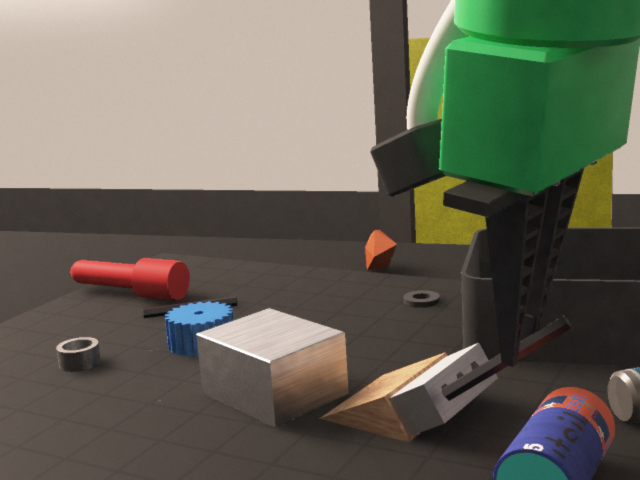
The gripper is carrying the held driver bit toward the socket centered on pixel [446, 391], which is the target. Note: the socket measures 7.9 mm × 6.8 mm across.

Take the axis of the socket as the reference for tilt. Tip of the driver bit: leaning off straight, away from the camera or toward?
Toward

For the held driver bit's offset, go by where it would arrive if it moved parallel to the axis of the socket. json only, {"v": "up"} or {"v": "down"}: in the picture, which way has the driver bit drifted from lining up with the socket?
{"v": "down"}

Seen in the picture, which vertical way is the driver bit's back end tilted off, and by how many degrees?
Up, 8.6°

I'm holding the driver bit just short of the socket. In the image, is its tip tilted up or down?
Down

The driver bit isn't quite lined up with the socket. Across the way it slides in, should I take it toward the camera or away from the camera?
away

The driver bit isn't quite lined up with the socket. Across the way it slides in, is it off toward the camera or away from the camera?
toward
